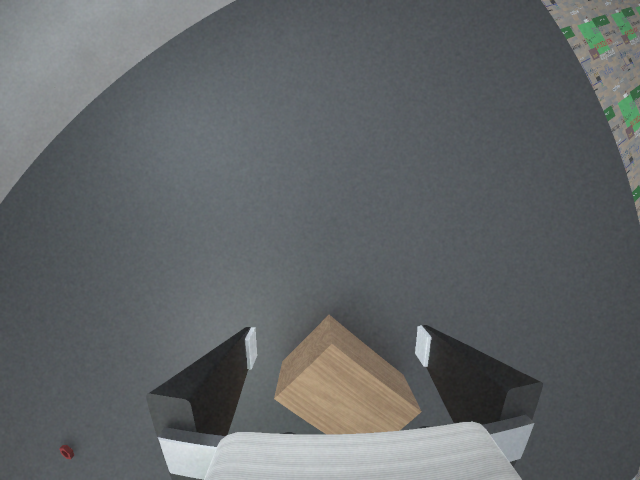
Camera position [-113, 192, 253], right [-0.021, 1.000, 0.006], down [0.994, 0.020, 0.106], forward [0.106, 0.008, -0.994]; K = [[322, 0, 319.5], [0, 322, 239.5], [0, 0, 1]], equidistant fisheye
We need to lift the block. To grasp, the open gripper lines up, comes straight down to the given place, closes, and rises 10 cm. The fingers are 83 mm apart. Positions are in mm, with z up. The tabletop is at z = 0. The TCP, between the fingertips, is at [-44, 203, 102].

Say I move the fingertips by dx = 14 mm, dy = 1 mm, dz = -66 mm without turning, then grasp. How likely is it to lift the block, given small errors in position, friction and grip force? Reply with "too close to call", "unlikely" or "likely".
unlikely

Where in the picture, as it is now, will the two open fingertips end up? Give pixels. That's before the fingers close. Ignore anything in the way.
[274, 322] and [389, 322]
